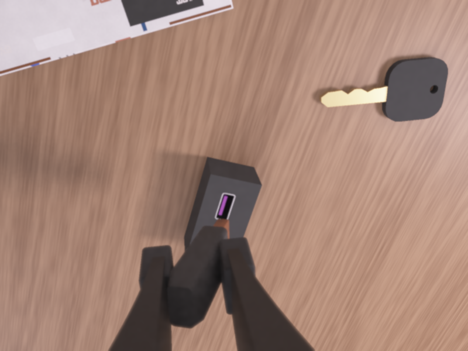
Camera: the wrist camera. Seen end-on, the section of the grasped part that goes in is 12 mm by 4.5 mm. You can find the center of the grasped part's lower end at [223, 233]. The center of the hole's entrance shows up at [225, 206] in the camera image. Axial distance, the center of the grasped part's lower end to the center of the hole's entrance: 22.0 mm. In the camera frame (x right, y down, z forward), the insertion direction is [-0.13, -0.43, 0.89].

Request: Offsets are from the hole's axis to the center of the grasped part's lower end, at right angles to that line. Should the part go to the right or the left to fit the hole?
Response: It should go to the right.
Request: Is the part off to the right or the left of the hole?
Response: It's off to the left.
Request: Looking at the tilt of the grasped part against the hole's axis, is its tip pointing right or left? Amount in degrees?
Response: Right, 19°
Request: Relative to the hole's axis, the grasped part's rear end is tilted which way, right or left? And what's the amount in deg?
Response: Left, 19°
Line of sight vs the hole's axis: 31°
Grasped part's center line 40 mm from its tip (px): [190, 291]
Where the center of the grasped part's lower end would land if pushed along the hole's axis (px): [218, 204]
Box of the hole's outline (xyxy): [215, 193, 234, 220]
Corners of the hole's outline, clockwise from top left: [223, 193], [234, 195], [226, 220], [215, 218]
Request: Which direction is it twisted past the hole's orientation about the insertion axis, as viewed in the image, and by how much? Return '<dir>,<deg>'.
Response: counterclockwise,18
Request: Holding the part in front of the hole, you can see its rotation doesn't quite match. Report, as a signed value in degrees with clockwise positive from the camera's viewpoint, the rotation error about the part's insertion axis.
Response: -18 degrees
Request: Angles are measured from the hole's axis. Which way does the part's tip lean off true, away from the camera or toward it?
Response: Away
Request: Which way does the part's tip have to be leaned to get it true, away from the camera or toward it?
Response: Toward
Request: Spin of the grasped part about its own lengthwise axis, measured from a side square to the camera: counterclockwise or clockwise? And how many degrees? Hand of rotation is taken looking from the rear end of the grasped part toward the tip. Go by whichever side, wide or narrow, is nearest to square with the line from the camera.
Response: Counterclockwise, 29°
